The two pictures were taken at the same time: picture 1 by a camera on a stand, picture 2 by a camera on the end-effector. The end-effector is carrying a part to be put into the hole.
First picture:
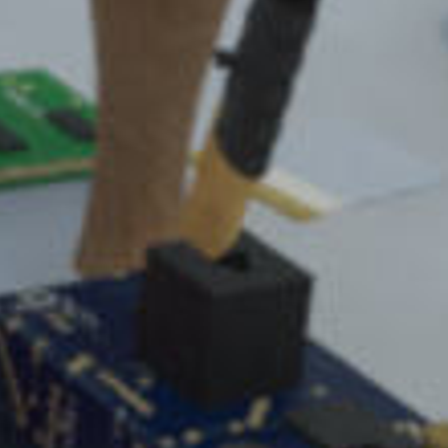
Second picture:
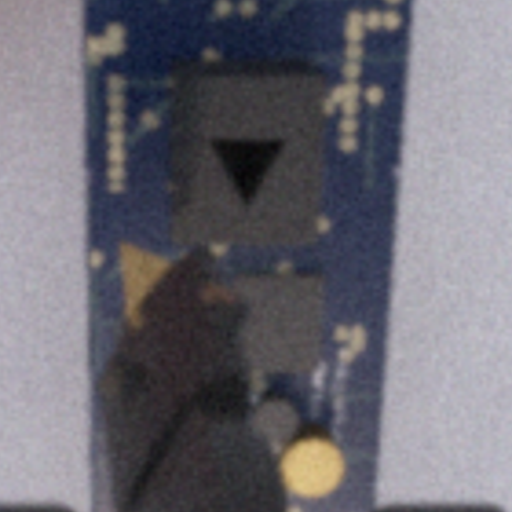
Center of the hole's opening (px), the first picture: (230, 260)
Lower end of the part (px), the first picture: (208, 244)
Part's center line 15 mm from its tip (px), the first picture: (245, 127)
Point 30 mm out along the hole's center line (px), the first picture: (259, 17)
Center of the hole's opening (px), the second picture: (247, 163)
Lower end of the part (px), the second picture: (145, 274)
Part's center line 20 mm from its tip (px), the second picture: (166, 382)
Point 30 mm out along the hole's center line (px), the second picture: (274, 239)
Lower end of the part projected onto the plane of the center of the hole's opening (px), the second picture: (145, 255)
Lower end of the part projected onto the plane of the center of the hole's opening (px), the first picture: (201, 302)
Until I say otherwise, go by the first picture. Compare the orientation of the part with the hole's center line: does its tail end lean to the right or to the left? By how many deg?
10° right
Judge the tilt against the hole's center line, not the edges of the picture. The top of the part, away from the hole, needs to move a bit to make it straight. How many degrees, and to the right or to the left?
10° to the left
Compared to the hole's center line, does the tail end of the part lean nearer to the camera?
Yes
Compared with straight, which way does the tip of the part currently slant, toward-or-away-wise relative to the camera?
Away from the camera
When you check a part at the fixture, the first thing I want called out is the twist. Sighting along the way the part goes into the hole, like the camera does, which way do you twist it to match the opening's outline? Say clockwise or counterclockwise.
counterclockwise
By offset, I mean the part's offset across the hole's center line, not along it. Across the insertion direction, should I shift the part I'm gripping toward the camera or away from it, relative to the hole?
I should shift it away from the camera.
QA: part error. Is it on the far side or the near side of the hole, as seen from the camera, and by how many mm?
Near side, 12.2 mm
